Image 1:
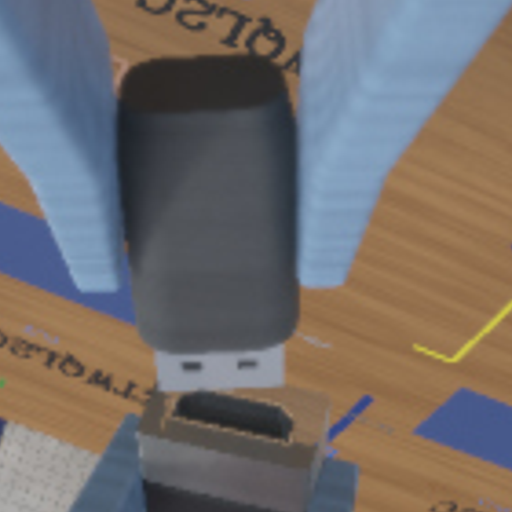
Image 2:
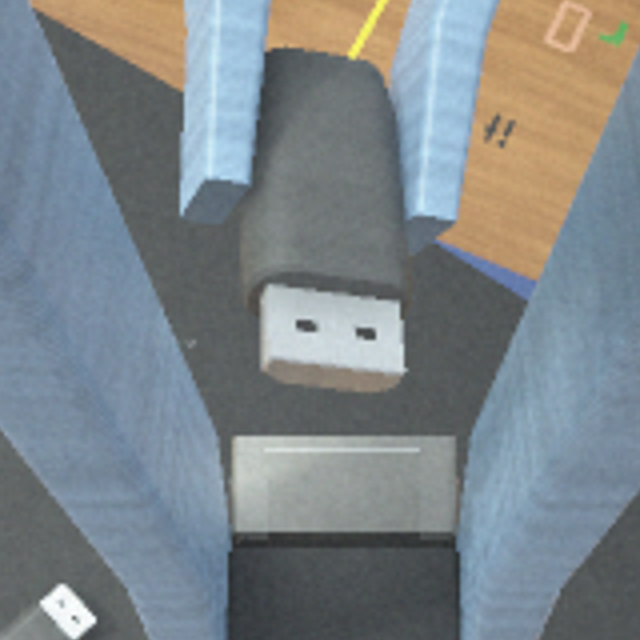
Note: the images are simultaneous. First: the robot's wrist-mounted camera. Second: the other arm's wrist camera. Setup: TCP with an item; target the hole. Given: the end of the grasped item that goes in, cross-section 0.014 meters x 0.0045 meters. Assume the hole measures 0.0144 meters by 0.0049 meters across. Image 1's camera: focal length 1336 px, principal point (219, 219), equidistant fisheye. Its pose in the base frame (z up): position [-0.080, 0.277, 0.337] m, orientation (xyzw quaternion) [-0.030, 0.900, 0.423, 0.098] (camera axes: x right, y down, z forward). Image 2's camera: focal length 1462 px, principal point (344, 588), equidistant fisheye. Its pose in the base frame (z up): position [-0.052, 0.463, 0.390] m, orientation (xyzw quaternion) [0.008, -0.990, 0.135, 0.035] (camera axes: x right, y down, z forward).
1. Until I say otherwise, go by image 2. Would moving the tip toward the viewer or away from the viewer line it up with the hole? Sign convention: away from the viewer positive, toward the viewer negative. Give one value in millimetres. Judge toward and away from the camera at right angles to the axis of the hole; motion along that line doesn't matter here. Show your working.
Image 2: tip at (331, 377), hole at (344, 461)
Image 1: tip at (221, 375), hole at (234, 413)
Let g be the gap along the axis, d the offset away from image 2's camera, and s the offset to the right in image 2
s ≈ -1.2 mm
In image 2 it looks 8.4 mm out along the axis: 0.9 g - 0.43 d = 8.4
In image 1 it looks 4.3 mm out along the axis: 0.59 g + 0.78 d - 0.21 s = 4.3
Solving: g = 8.7 mm, d = -1.4 mm
Answer: +1.4
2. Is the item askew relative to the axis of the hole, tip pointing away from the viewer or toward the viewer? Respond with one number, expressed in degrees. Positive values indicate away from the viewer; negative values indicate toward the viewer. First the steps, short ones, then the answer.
Tip at (331, 377)
30 mm back along its center line: (319, 149)
If it were straight, that would be at (332, 139)
The difference has a component of 8.9 px away from the viewer
At about 5.48 px/mm, that's 8.9 / 5.48 = 1.6 mm
Its rear end leans asin(1.6 / 30) = 3° that way, so its tip points toward the viewer
Answer: -3
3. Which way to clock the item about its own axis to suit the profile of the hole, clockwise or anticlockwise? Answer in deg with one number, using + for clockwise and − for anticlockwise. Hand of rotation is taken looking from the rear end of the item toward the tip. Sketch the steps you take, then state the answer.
Across its tip, its midline runs from (263, 369) to (398, 385)
Matched to the hole, that would run from (261, 380) to (401, 374)
So it's rolled about 17° anticlockwise
Answer: +17
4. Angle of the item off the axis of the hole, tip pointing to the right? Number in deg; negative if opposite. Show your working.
Tip at (331, 377)
30 mm back along its center line: (319, 149)
If it were straight, that would be at (332, 139)
The difference has a component of 13.1 px to the left
At about 9.09 px/mm, that's 13.1 / 9.09 = 1.4 mm
Its rear end leans asin(1.4 / 30) = 3° that way, so its tip points to the right
Answer: +3
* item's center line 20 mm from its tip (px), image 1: (212, 246)
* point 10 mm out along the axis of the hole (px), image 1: (234, 361)
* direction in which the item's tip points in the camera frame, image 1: [0.04, 0.75, 0.66]
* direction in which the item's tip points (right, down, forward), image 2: [0.05, 0.92, -0.40]
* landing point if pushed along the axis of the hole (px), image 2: (331, 455)
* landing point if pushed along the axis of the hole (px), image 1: (222, 420)
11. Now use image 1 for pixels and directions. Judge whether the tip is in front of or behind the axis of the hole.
in front
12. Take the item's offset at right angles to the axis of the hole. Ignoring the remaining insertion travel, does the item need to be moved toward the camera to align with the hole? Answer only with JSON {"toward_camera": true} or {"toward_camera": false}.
{"toward_camera": false}
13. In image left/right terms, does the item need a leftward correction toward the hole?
No
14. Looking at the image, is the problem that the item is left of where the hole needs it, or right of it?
It's left of it.
